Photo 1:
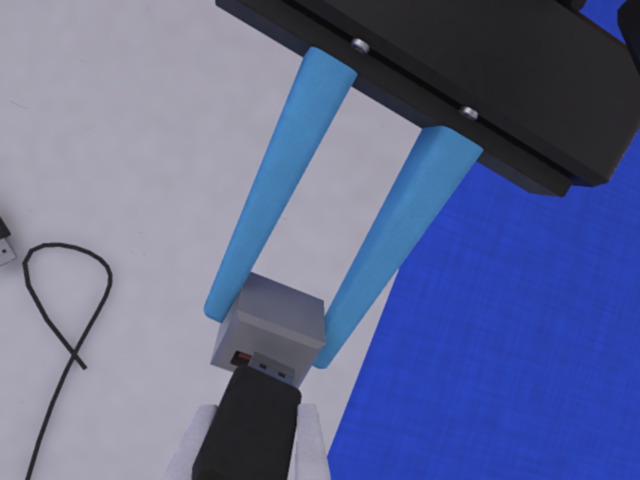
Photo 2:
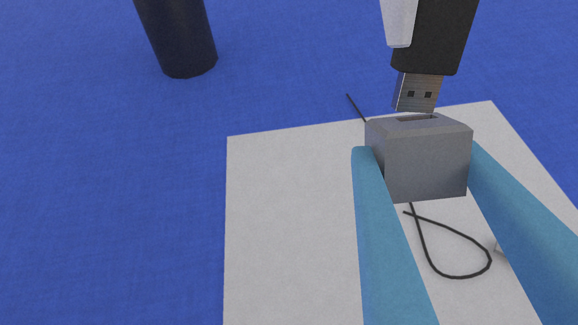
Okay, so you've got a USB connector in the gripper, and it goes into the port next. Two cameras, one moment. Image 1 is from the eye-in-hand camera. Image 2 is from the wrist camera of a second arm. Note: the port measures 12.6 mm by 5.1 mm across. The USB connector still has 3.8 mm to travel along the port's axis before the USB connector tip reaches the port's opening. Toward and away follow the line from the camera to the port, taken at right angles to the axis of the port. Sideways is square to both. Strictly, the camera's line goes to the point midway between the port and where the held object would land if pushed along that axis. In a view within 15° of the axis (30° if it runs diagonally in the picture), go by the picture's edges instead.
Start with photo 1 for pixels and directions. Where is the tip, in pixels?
(272, 366)
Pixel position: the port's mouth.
(254, 364)
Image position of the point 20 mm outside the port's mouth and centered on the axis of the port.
(246, 418)
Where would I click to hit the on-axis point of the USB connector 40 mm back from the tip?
(241, 467)
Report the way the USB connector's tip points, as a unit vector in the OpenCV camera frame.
[0.06, -0.27, 0.96]
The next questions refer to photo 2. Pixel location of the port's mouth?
(416, 117)
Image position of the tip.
(411, 110)
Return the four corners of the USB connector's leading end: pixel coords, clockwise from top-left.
(390, 106), (426, 108), (433, 113), (395, 111)
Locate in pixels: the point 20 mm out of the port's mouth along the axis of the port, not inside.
(419, 53)
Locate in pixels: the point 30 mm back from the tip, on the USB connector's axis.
(440, 2)
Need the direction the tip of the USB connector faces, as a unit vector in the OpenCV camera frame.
[-0.08, 0.88, 0.47]
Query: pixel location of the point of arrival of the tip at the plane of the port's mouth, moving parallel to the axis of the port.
(410, 122)
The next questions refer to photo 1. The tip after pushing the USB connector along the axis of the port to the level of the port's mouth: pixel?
(273, 357)
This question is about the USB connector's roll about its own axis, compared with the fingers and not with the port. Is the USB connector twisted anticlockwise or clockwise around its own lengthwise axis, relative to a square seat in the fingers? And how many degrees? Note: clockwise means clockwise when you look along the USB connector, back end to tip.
clockwise, 25.5°
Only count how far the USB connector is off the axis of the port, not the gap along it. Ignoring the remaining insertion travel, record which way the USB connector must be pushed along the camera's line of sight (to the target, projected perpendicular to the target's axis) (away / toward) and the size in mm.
Away, 3 mm
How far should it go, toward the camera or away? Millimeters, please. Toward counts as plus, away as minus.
-3 mm
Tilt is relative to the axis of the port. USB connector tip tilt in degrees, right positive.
5.9
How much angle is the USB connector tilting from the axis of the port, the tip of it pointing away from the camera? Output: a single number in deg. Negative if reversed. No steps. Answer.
10.5
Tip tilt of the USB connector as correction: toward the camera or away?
As correction, the tip should be tilted 10.5° toward the camera.
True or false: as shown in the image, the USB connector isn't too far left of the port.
True
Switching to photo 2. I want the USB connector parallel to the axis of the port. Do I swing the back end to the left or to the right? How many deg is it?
left, 11.4°
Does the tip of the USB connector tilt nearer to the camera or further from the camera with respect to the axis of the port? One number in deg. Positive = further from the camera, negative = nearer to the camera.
3.9
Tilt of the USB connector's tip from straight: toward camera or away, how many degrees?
Away, 3.9°
